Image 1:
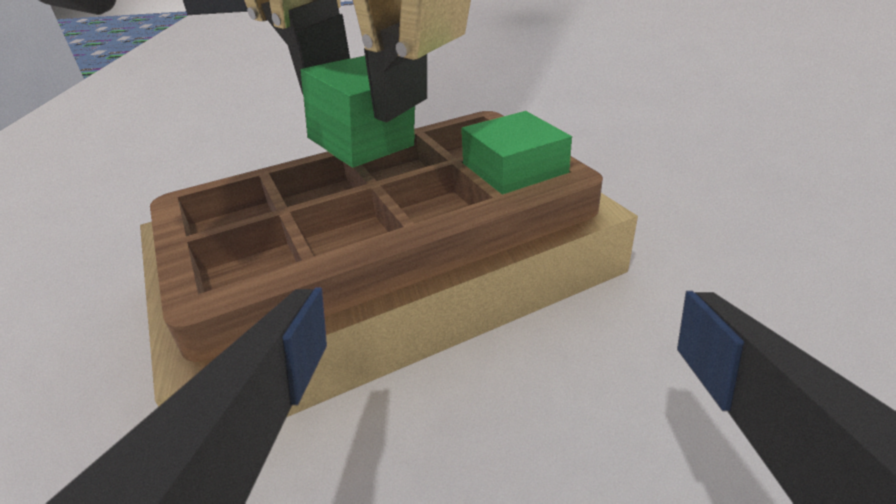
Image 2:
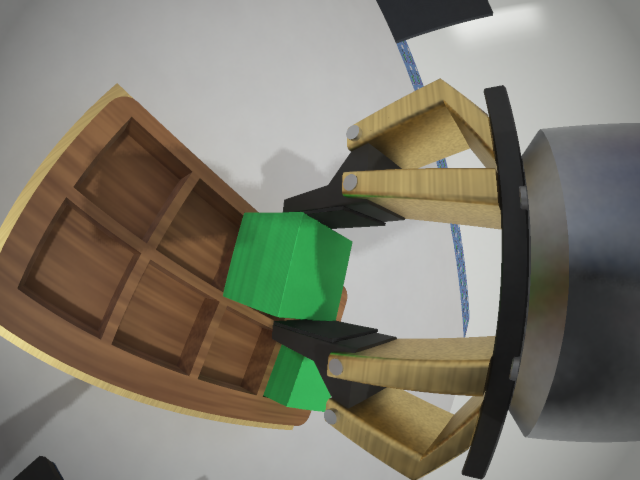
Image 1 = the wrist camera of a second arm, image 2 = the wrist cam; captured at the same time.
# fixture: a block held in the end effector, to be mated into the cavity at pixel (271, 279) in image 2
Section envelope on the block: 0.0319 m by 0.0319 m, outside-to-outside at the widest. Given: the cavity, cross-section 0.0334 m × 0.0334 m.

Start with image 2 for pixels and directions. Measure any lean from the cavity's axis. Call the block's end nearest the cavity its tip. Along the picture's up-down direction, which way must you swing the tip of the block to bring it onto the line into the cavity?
Downward

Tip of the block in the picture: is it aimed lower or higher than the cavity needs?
higher

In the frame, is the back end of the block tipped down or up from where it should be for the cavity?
down

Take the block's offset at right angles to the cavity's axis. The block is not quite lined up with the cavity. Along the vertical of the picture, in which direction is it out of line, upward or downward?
Upward

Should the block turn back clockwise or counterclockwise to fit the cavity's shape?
clockwise

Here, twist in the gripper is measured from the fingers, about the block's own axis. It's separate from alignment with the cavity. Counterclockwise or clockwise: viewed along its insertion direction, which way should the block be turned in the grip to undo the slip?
It should be turned counterclockwise in the grip.

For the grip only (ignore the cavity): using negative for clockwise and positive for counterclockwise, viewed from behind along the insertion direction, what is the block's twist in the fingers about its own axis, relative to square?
-8°

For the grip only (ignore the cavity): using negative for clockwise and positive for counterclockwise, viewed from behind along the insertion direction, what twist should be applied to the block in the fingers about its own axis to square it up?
8°

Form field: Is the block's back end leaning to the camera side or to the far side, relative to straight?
The back end leans 3° to the far side.

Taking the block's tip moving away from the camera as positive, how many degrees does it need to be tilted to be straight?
3°

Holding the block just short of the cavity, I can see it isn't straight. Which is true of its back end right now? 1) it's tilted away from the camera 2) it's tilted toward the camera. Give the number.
1

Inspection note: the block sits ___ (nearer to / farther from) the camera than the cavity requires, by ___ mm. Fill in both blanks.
Nearer to, 14.2 mm

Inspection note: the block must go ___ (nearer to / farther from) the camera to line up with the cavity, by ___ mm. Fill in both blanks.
Farther from, 14.2 mm

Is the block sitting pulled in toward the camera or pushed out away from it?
Pulled in toward the camera, 14.2 mm.
